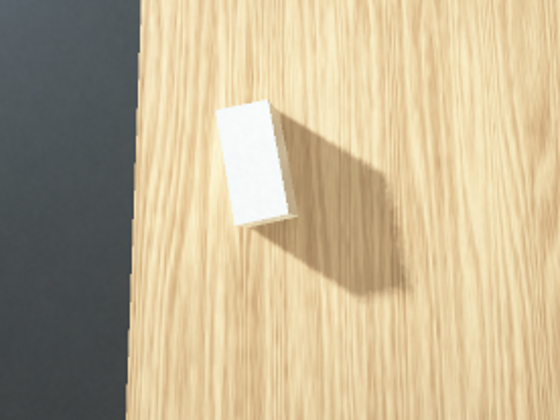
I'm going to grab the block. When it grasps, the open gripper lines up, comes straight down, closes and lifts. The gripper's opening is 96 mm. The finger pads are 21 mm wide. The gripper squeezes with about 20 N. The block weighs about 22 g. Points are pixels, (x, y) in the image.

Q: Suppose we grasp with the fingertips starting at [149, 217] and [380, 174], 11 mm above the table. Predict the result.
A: It's held firmly, and lifts cleanly.
